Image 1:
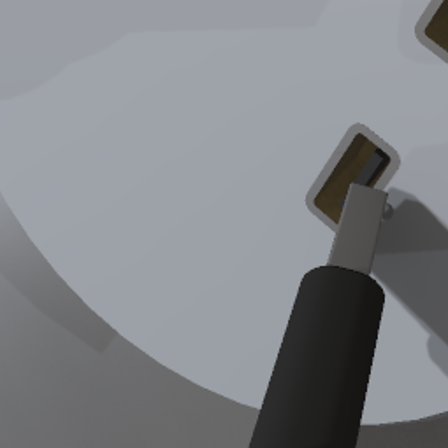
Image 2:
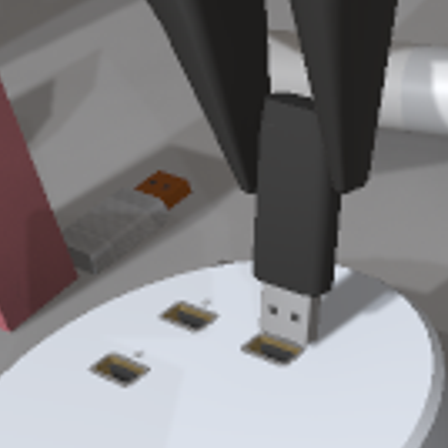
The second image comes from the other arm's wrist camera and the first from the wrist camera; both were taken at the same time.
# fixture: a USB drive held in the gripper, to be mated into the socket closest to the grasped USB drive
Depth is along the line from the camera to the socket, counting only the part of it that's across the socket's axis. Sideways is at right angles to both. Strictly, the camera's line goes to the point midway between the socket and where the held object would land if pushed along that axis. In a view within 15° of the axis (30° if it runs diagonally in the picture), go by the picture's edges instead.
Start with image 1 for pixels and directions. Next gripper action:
Swing the USB drive's rear end 21 degrees left and 6 degrees to the near side, pivoting on its tip. Turn it 13 degrees clockwise, as seen from its rear end. Shift the USB drive 3.7 mm left and 1.6 mm to the near side. Then guide it straight in.
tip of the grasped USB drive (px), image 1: (359, 219)
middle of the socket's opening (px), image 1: (351, 181)
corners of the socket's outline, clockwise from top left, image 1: (358, 130), (392, 158), (344, 230), (311, 202)
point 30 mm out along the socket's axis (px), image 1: (179, 373)
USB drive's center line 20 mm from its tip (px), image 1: (312, 400)
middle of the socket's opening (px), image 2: (273, 348)
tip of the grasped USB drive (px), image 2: (288, 334)
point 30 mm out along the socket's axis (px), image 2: (230, 229)
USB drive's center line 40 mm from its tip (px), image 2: (302, 151)
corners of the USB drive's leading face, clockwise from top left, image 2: (258, 329), (270, 323), (317, 339), (306, 346)
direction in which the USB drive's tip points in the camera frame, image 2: [-0.11, 0.87, 0.48]
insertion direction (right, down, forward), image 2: [0.22, 0.76, 0.62]
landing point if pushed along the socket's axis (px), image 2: (290, 341)
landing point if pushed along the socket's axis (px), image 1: (366, 210)
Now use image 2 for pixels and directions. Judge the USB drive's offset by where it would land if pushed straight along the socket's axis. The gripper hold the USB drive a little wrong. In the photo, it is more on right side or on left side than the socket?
Right side
